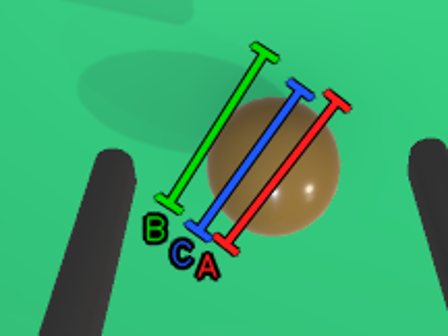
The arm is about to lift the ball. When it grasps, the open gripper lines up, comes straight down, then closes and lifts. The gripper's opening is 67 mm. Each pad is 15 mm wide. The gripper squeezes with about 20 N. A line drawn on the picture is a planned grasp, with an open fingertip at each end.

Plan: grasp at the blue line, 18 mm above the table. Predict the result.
It's held firmly, and lifts cleanly.
